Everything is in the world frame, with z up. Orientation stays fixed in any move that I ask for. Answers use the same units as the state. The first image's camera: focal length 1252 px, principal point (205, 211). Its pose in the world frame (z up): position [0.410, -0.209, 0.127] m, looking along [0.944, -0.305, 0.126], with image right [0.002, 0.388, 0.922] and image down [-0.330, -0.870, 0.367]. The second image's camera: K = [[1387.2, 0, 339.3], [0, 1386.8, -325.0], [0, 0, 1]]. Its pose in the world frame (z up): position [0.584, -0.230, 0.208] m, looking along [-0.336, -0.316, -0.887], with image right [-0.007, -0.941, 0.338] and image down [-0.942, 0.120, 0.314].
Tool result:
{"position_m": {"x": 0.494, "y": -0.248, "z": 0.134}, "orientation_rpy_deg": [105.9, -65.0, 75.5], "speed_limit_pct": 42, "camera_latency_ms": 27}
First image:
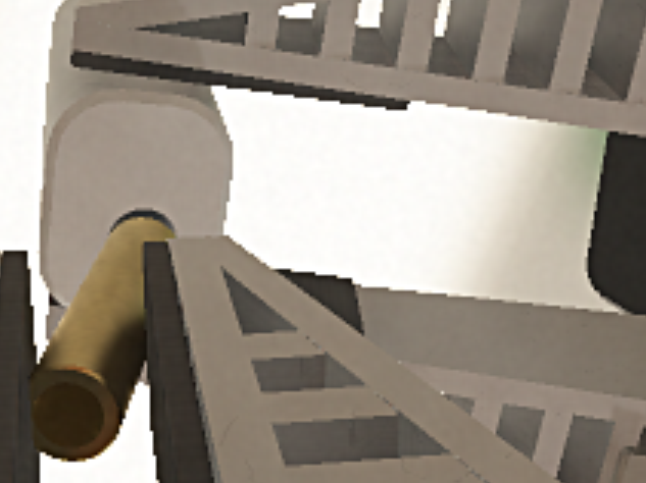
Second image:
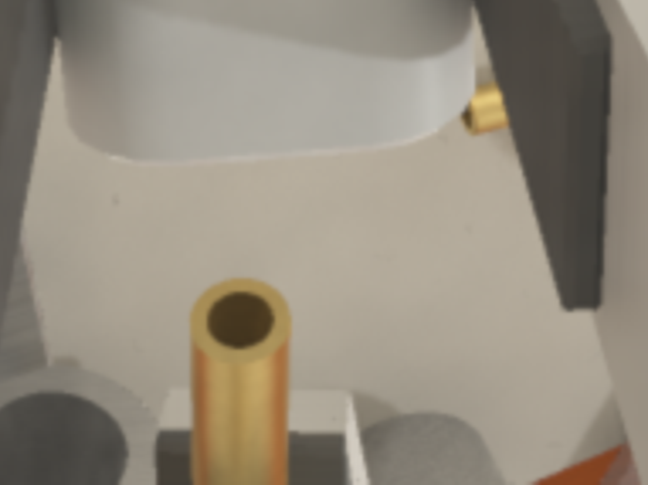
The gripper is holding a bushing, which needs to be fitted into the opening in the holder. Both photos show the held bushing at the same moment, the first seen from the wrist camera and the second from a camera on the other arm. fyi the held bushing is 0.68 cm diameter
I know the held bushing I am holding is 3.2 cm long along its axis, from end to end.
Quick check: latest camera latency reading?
27 ms

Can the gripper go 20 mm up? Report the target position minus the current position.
{"x": 0.000, "y": 0.000, "z": 0.020}

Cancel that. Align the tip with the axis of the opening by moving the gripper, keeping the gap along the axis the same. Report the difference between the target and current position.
{"x": 0.000, "y": -0.005, "z": 0.003}
